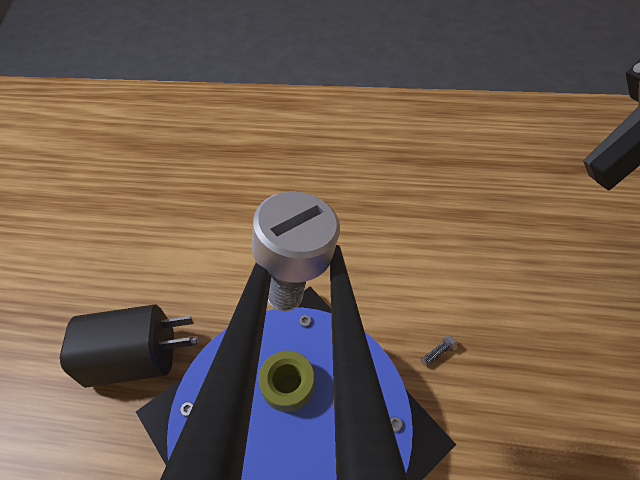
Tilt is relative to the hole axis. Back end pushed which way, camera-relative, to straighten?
Toward the camera.
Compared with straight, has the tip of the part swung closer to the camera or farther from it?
closer
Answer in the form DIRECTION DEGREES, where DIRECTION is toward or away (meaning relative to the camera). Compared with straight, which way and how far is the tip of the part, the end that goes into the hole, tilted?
toward 2
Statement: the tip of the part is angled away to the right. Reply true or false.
false
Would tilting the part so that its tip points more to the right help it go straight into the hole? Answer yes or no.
yes
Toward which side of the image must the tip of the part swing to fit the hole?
Right
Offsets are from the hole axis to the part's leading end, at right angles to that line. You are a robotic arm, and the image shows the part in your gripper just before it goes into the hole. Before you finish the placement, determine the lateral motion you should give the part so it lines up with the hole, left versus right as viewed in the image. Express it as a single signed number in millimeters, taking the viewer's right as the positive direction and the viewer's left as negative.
-4.1 mm
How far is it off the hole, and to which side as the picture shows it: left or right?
4.1 mm to the right
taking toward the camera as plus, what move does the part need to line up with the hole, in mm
+2.8 mm
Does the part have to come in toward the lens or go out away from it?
in
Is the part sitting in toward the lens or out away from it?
out
